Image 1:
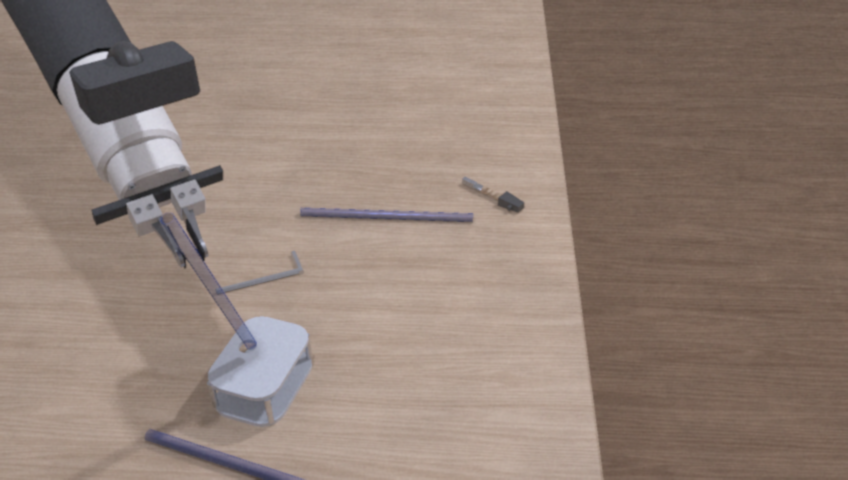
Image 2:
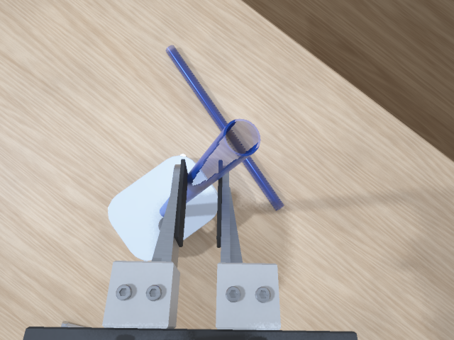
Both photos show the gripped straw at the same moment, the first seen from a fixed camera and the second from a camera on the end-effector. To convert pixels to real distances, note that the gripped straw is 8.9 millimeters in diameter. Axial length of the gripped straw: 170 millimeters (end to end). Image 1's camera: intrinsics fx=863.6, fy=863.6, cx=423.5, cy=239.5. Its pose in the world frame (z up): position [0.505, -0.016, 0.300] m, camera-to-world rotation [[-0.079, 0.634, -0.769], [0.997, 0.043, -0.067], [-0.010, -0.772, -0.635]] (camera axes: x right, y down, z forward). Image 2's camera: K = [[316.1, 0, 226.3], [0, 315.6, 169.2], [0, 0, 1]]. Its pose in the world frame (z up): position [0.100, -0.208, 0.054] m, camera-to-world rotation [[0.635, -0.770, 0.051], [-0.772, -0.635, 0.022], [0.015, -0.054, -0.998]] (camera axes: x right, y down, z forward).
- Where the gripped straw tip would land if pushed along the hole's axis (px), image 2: [168, 210]
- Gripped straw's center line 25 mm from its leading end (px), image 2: [169, 207]
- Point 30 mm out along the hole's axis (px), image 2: [160, 231]
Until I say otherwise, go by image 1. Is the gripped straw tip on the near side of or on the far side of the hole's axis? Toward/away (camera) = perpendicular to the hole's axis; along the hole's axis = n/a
Near side
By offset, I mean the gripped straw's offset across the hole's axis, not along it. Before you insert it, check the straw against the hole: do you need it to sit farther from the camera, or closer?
Farther
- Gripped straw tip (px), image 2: [165, 211]
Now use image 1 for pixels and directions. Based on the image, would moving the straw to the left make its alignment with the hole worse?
No
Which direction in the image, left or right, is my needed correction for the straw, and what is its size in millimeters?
Left, 3.3 mm
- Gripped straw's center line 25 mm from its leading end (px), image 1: [241, 329]
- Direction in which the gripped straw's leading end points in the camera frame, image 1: [0.13, 0.55, 0.83]
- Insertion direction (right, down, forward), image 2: [-0.02, 0.05, 1.00]
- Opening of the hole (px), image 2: [167, 225]
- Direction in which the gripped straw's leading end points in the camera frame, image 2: [-0.28, 0.22, 0.93]
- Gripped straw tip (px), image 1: [251, 344]
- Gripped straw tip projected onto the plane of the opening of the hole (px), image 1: [253, 355]
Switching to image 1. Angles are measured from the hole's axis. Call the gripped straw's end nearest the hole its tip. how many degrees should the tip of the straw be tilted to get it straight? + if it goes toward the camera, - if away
+14.5°
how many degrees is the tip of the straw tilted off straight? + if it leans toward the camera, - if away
-14.5°
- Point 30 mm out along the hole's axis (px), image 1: [241, 318]
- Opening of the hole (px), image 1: [247, 346]
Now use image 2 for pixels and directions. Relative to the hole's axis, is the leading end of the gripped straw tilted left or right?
Left
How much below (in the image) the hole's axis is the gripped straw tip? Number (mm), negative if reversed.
-11.8
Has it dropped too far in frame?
No
